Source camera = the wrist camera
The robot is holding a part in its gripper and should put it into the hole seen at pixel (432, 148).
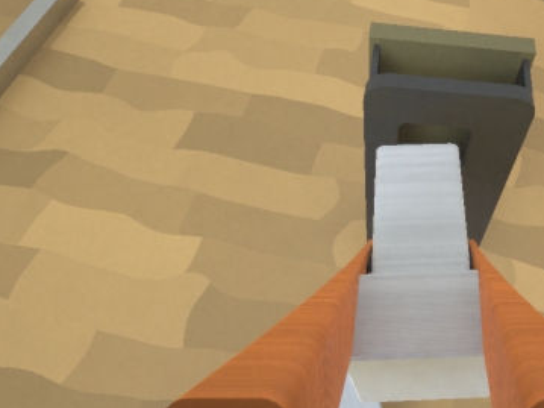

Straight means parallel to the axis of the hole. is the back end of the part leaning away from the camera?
no

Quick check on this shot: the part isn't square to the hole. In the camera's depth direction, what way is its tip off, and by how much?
Away from the camera, 5°

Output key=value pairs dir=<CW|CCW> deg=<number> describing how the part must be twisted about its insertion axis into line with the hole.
dir=CW deg=6

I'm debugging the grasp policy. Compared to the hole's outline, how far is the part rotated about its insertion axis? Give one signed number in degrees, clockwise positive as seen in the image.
-6°

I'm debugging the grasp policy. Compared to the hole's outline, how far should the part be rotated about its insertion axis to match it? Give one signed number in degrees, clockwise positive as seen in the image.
6°

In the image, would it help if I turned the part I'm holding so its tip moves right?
Yes

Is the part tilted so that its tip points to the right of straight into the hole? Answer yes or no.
no

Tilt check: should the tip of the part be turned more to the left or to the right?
right

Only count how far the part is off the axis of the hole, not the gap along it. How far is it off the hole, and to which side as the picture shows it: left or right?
5.9 mm to the left

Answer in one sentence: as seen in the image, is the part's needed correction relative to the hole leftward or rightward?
Its needed correction is rightward.

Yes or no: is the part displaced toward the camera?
Yes

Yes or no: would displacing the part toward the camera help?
No
